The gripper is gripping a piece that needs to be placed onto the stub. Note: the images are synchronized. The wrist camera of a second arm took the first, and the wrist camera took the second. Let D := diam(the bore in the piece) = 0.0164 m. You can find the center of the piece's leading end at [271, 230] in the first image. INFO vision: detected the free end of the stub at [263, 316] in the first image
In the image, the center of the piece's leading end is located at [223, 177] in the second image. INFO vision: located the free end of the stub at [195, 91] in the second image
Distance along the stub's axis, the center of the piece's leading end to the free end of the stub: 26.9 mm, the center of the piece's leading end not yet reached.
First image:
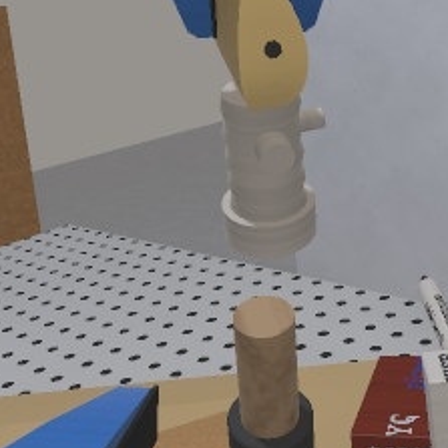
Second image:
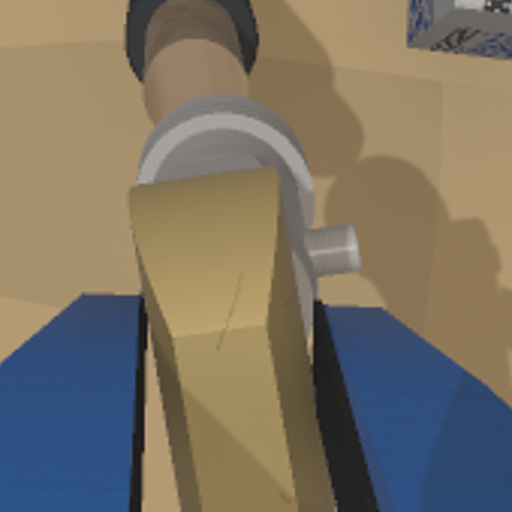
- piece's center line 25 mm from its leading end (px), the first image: [263, 134]
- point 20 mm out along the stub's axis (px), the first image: [259, 248]
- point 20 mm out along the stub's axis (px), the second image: [198, 133]
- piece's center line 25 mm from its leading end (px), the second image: [228, 259]
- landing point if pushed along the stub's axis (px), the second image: [215, 115]
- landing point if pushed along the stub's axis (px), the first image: [276, 324]

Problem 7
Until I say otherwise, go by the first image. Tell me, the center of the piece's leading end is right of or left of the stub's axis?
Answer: right

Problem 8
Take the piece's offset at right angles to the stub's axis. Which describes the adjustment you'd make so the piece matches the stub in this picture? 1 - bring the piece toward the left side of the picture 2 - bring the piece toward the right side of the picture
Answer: 1

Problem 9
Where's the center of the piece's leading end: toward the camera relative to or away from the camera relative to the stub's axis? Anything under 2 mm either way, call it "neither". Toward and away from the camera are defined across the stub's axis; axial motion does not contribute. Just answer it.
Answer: toward

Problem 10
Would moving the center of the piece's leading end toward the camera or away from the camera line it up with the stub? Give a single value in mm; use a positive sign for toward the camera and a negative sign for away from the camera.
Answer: -3.2

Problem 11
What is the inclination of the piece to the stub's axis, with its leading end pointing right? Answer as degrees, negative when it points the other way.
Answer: 1
